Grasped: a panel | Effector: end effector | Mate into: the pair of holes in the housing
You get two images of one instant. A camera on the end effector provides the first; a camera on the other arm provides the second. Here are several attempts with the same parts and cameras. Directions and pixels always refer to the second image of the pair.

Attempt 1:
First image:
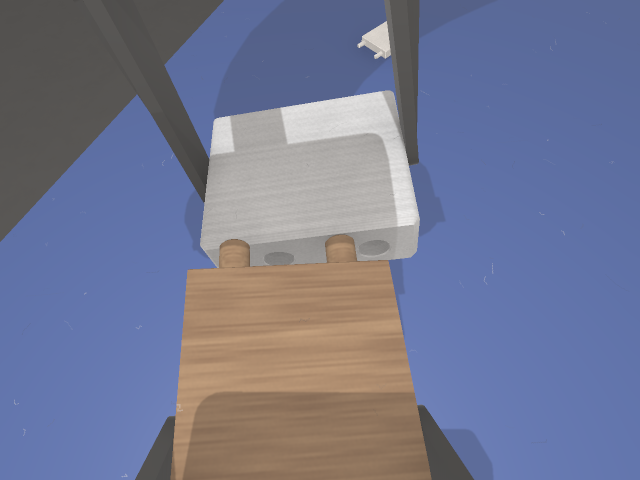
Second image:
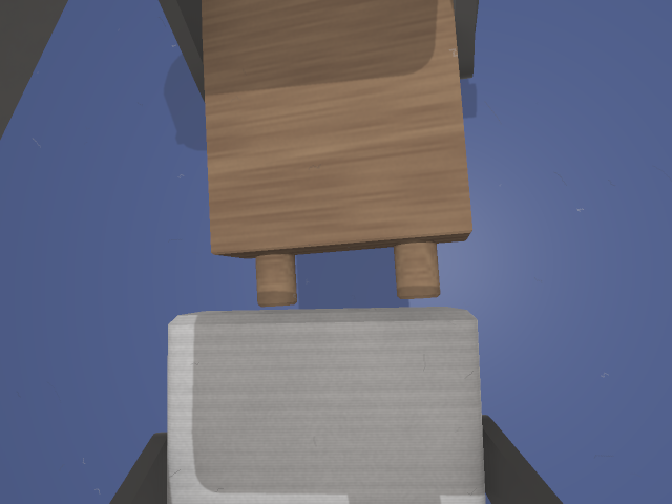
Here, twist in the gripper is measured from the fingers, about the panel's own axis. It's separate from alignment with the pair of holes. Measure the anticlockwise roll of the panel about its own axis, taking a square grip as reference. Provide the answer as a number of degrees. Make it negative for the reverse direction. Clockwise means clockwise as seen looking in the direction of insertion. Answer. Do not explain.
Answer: 0

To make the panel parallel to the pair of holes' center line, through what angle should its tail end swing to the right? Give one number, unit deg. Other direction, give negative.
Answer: 2

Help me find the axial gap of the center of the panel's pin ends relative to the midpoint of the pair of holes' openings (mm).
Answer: 2.1

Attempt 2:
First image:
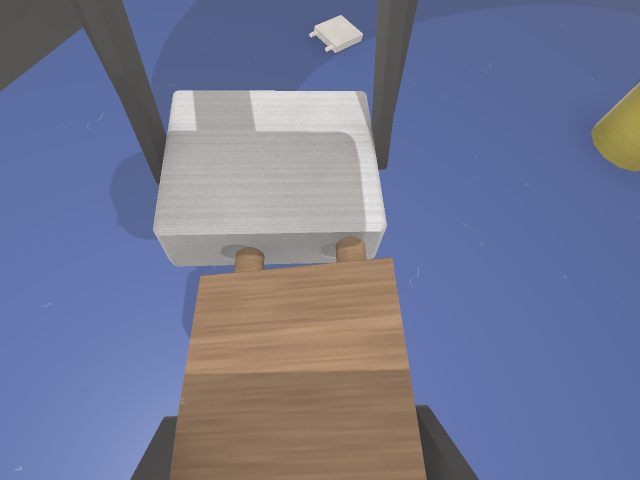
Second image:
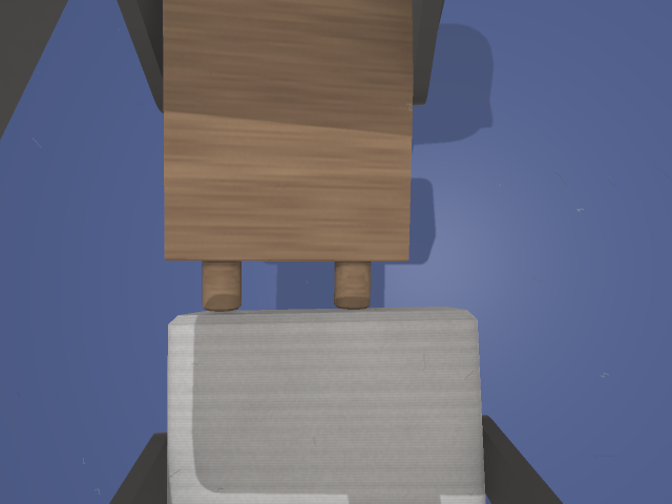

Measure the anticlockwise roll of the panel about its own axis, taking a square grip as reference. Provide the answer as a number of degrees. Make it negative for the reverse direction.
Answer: 11

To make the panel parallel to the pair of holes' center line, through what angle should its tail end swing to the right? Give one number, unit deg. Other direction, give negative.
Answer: -1

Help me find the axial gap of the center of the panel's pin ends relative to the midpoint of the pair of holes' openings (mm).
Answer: 0.8

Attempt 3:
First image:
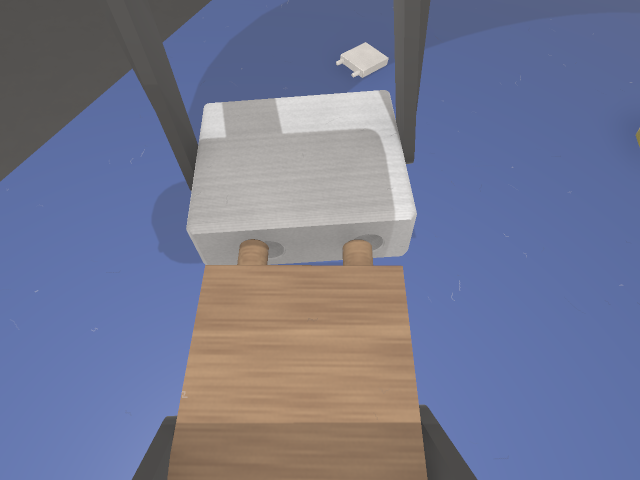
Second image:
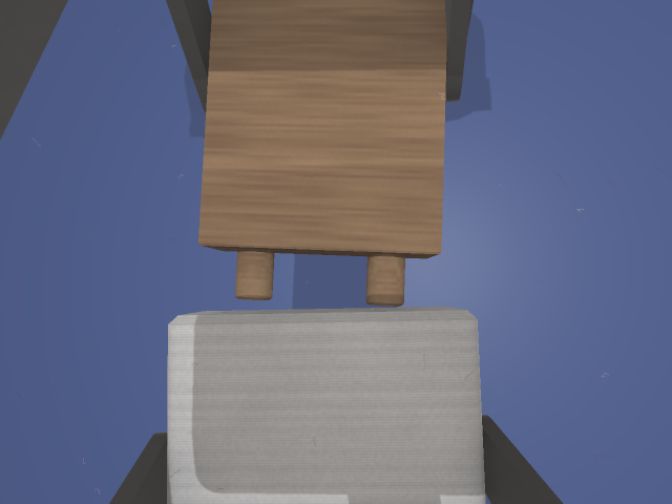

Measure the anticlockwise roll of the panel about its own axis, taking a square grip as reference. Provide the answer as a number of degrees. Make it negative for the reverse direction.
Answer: 4

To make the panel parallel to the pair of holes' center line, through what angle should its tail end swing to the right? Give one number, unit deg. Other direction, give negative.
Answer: -4

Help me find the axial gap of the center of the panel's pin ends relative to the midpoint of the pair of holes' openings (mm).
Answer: 2.0

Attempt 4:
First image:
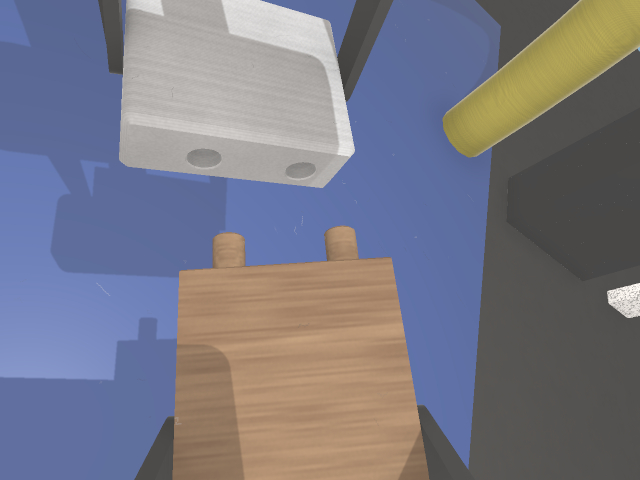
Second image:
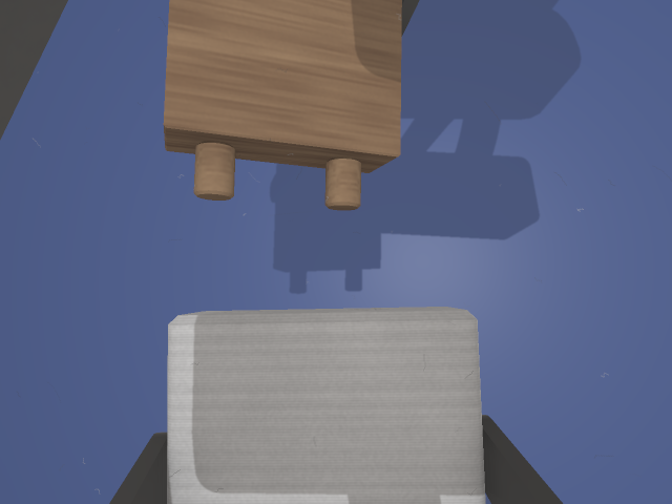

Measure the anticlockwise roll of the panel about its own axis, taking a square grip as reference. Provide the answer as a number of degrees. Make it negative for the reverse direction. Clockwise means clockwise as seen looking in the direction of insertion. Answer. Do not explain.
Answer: 0

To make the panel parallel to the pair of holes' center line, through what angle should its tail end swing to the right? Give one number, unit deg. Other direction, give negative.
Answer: -2

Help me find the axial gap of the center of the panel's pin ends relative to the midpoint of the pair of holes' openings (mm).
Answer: 24.0
